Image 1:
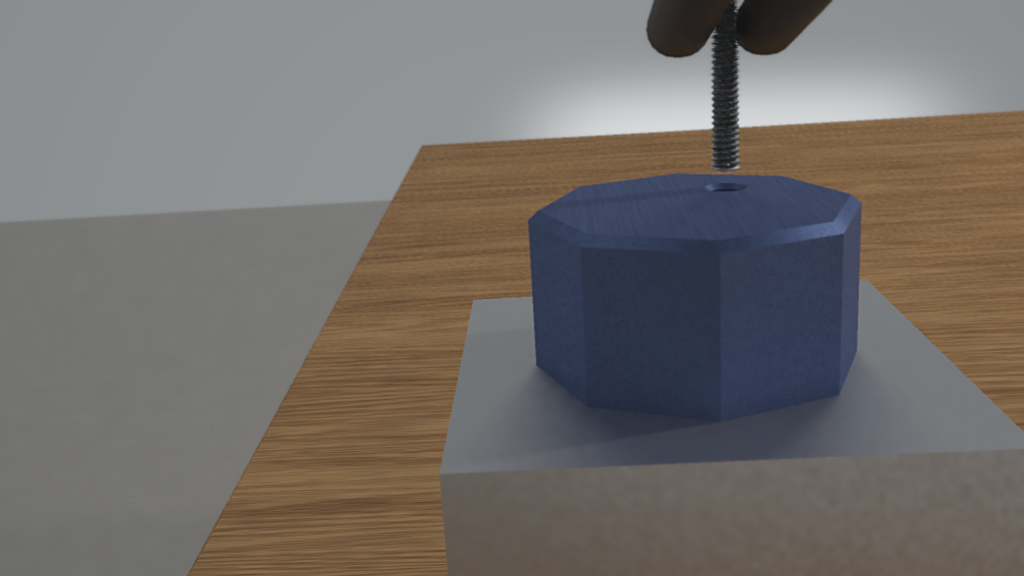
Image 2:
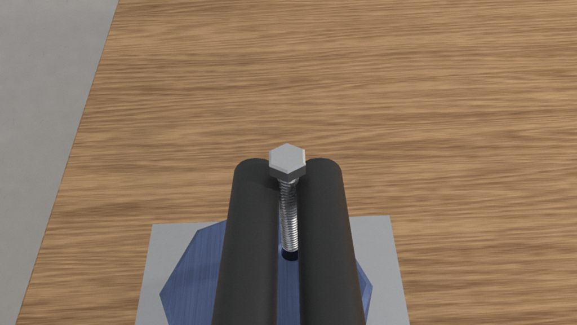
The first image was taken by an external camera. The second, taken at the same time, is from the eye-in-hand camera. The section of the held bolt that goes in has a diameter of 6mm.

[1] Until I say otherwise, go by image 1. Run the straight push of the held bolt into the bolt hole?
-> Yes. It's lined up and straight, so guide it straight in.
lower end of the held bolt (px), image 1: (725, 168)
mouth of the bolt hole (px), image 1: (725, 187)
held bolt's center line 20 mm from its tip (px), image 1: (725, 71)
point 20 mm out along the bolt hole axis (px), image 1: (725, 90)
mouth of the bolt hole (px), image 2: (291, 250)
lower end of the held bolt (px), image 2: (291, 244)
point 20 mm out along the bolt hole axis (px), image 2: (289, 212)
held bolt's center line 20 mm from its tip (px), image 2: (289, 206)
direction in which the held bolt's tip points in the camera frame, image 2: [0.03, 0.67, 0.74]
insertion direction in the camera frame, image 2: [0.03, 0.67, 0.74]
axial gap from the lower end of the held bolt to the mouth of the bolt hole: 4.0 mm
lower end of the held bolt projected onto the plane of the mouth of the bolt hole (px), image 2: (291, 251)
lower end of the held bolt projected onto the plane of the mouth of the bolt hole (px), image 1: (725, 187)
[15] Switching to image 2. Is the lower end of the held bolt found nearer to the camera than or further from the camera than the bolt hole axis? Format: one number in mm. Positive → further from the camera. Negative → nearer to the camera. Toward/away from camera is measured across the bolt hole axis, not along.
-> -0.4
